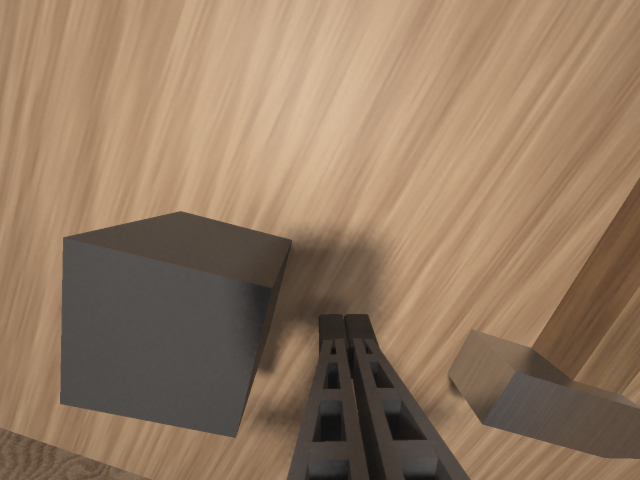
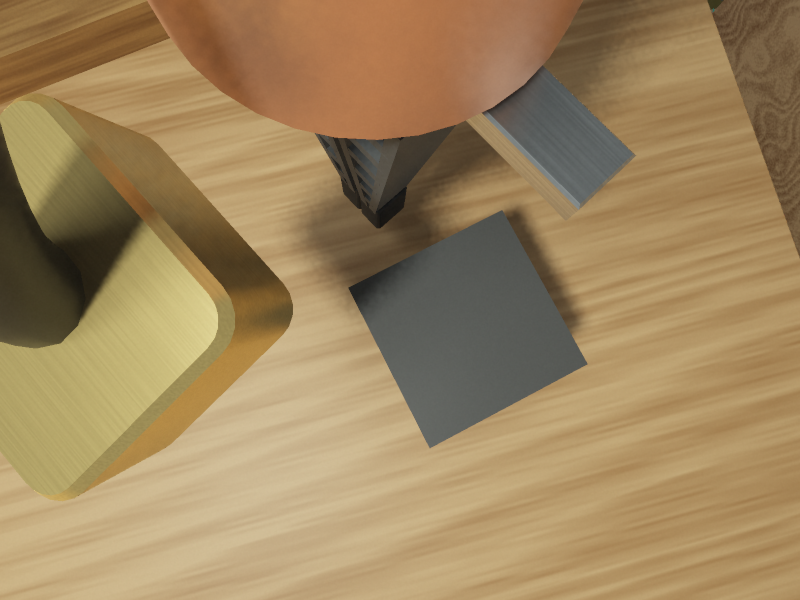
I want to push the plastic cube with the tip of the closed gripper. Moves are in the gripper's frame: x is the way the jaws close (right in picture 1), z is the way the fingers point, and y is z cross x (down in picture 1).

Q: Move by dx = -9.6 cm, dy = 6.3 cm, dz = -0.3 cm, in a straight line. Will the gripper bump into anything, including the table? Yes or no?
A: Yes

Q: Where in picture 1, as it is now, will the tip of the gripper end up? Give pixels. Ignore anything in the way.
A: (137, 449)

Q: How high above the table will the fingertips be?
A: 3.0 cm

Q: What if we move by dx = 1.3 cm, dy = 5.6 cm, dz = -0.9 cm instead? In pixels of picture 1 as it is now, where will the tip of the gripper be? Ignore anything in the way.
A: (371, 448)

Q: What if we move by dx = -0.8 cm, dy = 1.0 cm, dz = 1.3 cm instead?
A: (323, 327)
